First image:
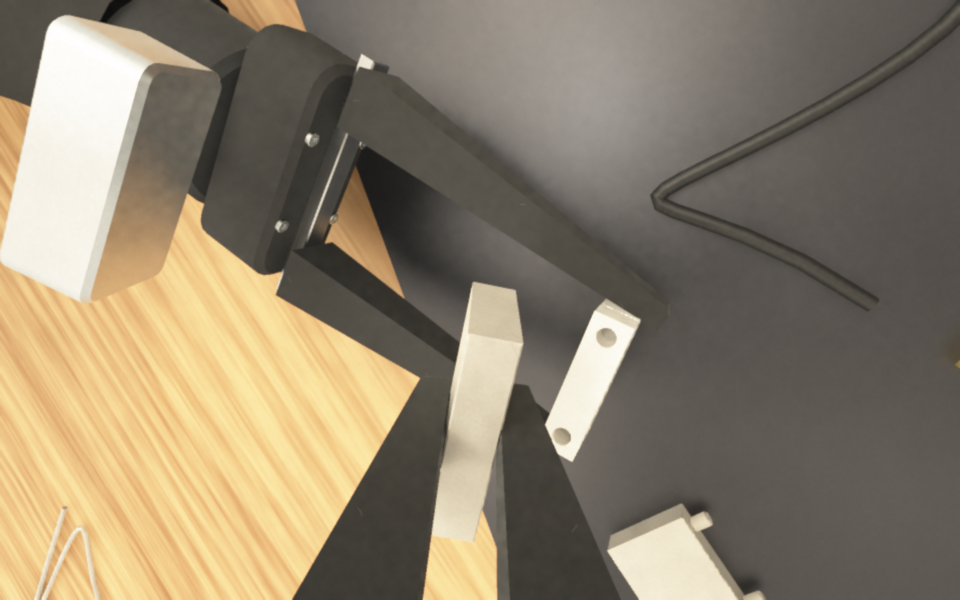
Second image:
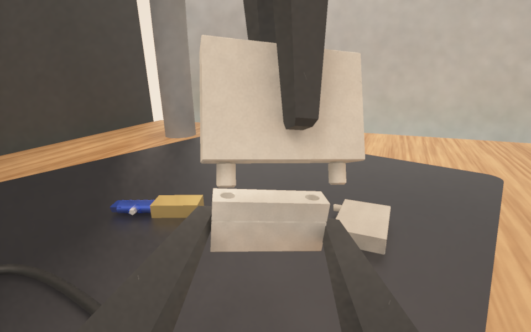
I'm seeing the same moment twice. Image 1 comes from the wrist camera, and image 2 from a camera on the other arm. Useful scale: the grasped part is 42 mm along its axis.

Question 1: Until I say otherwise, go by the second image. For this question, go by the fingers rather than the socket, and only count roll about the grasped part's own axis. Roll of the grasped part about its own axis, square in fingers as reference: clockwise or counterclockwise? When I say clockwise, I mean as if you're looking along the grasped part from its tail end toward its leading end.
clockwise
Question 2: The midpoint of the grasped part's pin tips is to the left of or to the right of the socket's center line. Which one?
right
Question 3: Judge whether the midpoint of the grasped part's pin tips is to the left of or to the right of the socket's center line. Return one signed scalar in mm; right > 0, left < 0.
4.6
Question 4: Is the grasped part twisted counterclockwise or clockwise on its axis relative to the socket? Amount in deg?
counterclockwise, 7°
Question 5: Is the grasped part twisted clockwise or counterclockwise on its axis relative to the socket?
counterclockwise
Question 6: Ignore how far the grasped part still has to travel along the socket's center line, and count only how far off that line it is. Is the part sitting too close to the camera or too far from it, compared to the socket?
Too close
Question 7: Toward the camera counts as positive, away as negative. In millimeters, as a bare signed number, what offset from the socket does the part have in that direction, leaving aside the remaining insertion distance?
29.1
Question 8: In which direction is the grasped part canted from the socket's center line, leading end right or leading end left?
right
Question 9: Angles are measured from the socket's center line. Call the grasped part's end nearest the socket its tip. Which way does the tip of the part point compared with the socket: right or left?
Right
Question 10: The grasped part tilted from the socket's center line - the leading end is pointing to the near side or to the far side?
near side
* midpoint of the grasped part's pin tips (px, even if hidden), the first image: (476, 359)
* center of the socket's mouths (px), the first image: (582, 389)
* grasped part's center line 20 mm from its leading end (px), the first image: (474, 394)
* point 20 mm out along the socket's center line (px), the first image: (564, 417)
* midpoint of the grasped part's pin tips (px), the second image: (285, 186)
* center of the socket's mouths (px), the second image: (270, 196)
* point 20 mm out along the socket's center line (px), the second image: (275, 150)
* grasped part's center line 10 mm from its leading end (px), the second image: (284, 153)
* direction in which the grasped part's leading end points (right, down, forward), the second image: [0.02, 1.00, -0.06]
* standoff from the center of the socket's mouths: 17.8 mm
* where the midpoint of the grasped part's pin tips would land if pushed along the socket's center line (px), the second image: (278, 235)
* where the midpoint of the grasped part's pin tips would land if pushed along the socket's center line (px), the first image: (500, 341)
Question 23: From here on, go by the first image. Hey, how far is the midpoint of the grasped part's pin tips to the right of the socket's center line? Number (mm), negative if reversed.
-27.0
